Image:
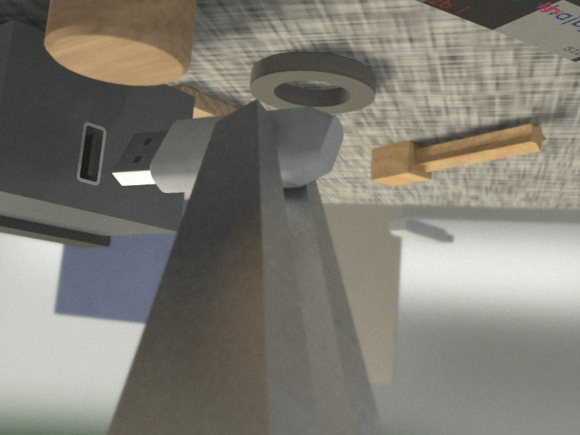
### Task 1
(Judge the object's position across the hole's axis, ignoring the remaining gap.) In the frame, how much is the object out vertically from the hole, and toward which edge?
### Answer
2 mm, toward the bottom edge
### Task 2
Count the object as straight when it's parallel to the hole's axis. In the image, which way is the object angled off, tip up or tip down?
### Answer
Tip up
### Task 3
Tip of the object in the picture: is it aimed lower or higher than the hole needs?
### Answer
higher
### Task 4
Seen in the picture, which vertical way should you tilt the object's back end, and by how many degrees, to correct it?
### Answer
Up, 3°
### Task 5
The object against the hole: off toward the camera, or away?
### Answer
away
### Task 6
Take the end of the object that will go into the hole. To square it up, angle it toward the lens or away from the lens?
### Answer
Away from the lens
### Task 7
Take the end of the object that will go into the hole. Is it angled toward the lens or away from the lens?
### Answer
Toward the lens
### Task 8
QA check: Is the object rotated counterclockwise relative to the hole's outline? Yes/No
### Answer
No
